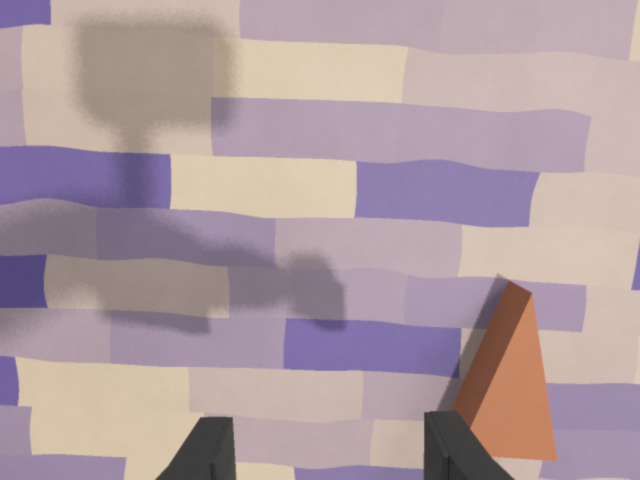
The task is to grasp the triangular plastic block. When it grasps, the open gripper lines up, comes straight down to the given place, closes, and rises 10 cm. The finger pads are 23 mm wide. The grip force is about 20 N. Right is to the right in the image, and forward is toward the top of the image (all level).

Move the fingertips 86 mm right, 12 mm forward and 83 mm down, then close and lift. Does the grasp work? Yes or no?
Yes
